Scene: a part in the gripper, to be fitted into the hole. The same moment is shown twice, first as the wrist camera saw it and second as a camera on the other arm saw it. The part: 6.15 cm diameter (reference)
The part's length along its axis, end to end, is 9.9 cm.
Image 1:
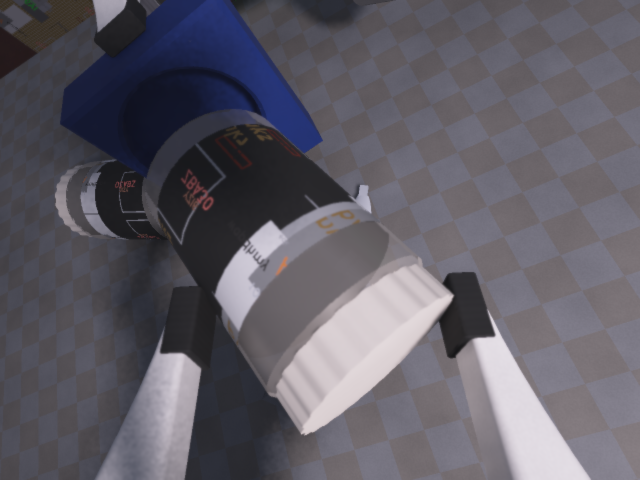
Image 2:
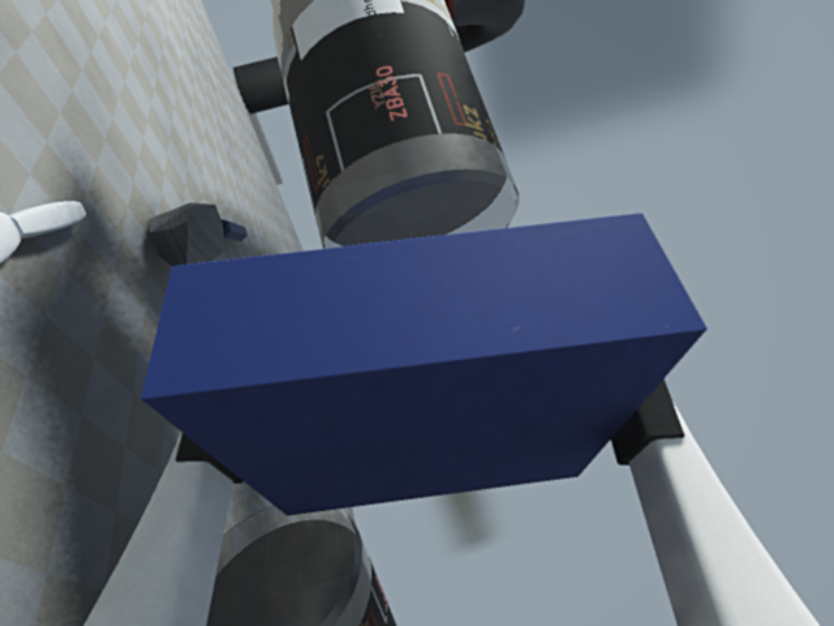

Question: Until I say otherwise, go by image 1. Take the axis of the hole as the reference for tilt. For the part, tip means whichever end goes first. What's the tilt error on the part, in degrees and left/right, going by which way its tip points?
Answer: 19° left

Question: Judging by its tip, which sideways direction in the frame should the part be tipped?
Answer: Right

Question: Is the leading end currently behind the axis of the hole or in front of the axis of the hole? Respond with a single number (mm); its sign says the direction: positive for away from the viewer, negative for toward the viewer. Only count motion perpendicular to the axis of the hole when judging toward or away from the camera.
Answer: -5.1

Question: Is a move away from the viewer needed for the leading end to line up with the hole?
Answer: yes

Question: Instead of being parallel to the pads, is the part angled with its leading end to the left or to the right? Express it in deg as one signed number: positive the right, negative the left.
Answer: -35

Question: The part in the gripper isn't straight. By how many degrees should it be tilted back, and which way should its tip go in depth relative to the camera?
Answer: 2°, tip toward the camera

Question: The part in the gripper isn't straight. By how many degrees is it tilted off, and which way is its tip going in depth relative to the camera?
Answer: 2°, tip away from the camera

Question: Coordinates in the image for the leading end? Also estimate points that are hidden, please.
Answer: [219, 176]

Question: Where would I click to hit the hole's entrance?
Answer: [198, 136]

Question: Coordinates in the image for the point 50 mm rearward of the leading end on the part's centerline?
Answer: [286, 254]

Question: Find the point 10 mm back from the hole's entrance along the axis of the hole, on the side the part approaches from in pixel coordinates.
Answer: [201, 149]

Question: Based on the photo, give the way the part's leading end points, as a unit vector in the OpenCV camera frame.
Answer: [-0.61, -0.64, 0.46]

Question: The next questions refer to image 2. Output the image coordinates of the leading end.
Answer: [424, 238]

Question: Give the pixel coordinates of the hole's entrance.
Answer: [435, 349]

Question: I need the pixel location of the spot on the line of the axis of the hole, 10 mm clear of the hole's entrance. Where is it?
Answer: [430, 320]

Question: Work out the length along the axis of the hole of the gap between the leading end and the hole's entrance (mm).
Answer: 35.5 mm

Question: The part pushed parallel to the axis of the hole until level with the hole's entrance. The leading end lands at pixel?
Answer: [441, 336]

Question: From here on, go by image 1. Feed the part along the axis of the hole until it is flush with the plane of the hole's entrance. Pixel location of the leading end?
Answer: [206, 125]
